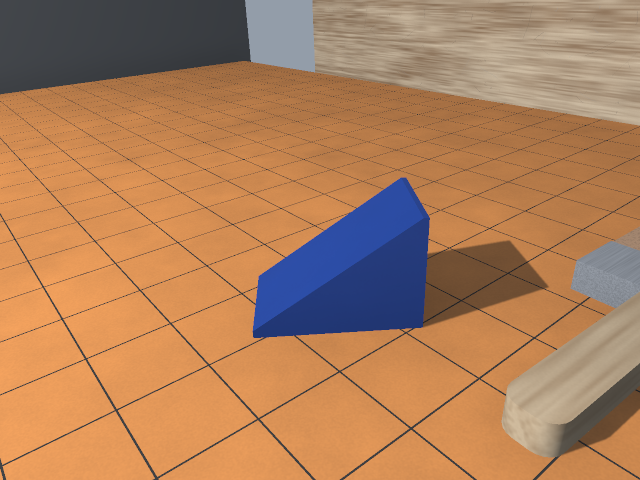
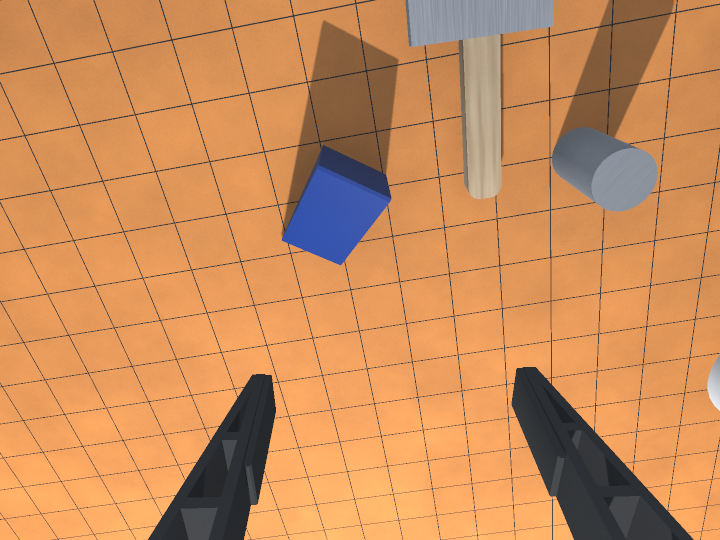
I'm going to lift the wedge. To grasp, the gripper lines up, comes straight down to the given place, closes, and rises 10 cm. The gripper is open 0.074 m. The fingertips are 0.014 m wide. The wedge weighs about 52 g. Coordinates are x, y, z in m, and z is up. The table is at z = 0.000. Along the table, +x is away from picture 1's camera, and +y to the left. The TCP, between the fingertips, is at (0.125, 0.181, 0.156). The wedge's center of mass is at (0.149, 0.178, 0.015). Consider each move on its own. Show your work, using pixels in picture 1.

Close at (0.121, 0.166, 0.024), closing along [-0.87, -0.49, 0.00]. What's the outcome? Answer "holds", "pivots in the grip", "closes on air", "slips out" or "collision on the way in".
Open fingertips: (341, 244) and (485, 349)
Their height above the table: 0.024 m
Way in: a finger hits the wedge at (354, 225).
Answer: collision on the way in

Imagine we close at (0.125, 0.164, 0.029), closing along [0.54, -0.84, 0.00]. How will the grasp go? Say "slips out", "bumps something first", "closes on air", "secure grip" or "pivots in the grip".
Open fingertips: (309, 304) and (481, 236)
Their height above the table: 0.029 m
Way in: clear.
The fingers overlap it by 0.015 m from their tips.
They meet a corner or a slope.
That's too steep for friction to hold.
Answer: slips out
